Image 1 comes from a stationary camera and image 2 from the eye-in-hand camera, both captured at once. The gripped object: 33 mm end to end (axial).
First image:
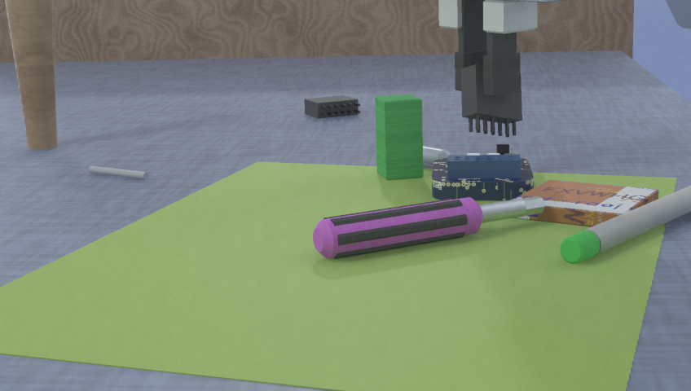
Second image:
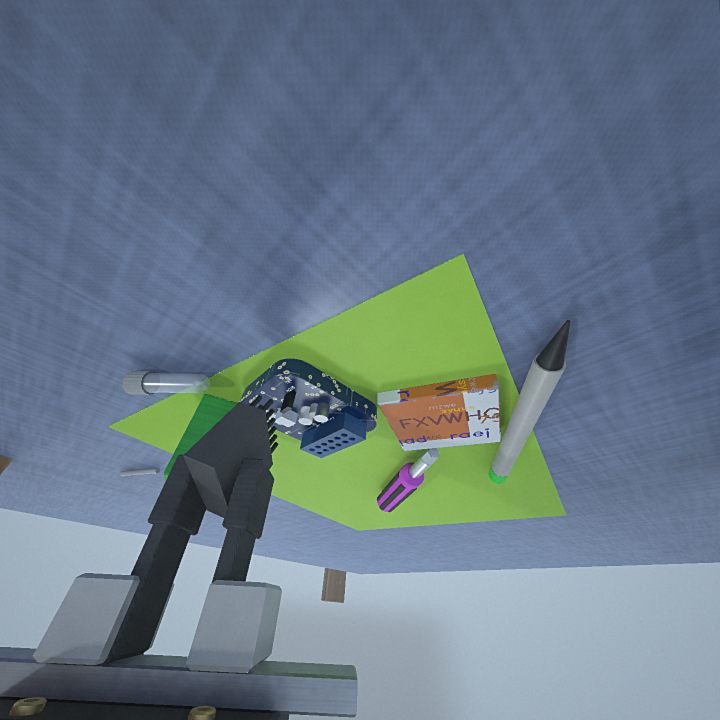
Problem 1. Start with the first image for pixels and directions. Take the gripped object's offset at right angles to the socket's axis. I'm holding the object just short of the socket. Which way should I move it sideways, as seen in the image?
Left.
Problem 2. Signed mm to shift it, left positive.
4.4 mm
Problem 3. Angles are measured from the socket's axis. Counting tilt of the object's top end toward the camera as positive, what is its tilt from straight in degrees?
-21°
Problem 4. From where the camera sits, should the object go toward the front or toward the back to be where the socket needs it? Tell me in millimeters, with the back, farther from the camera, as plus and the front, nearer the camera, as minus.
-37.4 mm
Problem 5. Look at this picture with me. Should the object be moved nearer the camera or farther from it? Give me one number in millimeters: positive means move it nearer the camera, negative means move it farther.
+37.4 mm
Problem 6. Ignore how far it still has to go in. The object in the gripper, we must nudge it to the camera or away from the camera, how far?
To the camera, 37.4 mm.
